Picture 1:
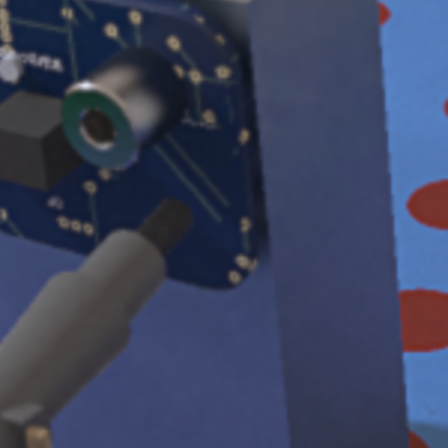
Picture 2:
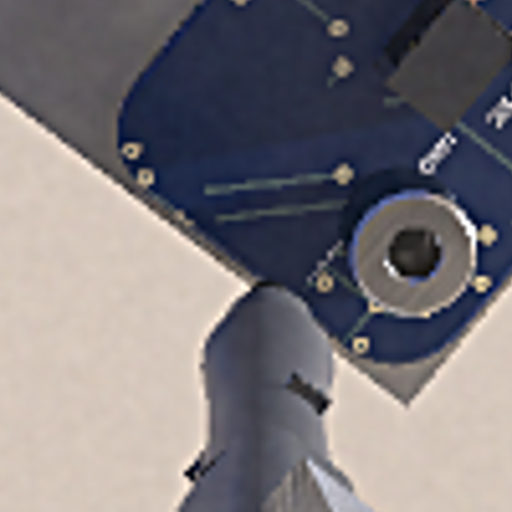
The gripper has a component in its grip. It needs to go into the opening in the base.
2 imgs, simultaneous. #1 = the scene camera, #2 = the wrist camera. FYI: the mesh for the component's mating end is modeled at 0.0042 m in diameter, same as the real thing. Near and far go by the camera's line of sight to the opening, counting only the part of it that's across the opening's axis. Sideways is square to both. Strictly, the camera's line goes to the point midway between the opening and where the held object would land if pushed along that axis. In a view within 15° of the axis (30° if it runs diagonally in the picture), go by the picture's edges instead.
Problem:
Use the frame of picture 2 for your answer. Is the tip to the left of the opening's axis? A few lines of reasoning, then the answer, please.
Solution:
Tip at (268, 303), opening at (414, 255)
Gap along the axis ≈ 1.5 mm
Pushed straight in, it lands at (267, 298)
Its miss has a component of 153.1 px left
Scale that way ≈ 11.81 px/mm
Offset = 153.1 / 11.81 = 13.0 mm
Final answer: Yes

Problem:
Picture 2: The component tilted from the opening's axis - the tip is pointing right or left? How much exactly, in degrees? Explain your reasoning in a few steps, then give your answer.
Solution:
Tip at (268, 303)
30 mm back along its center line: (267, 409)
If it were straight, that would be at (300, 410)
The difference has a component of 30.3 px left
At about 13.55 px/mm, that's 30.3 / 13.55 = 2.2 mm
Its rear end leans asin(2.2 / 30) = 4° that way, so its tip points right
Final answer: Right, 4°

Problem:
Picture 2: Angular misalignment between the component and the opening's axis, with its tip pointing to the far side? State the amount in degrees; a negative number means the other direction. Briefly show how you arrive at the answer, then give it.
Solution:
Tip at (268, 303)
30 mm back along its center line: (267, 409)
If it were straight, that would be at (300, 410)
The difference has a component of 12.7 px to the near side
At about 12.97 px/mm, that's 12.7 / 12.97 = 1.0 mm
Its rear end leans asin(1.0 / 30) = 2° that way, so its tip points to the far side
Final answer: 2
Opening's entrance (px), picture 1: (97, 128)
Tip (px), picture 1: (177, 213)
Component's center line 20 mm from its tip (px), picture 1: (80, 321)
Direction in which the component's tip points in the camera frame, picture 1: [0.51, -0.43, 0.75]
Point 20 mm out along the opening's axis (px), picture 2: (447, 318)
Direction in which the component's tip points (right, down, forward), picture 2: [0.00, -0.18, 0.98]
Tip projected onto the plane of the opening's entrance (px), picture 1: (184, 207)

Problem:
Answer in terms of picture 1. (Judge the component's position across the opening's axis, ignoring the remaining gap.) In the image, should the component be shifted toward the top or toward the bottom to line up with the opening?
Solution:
Toward the top

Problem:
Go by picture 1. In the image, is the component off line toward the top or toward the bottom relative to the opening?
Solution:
Toward the bottom

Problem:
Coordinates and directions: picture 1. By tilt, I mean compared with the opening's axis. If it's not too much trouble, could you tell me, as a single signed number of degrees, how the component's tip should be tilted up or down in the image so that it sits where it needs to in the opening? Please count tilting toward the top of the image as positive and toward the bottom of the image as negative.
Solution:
-5°

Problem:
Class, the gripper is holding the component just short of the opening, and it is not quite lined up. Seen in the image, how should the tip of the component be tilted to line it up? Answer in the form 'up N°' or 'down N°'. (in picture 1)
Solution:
down 5°
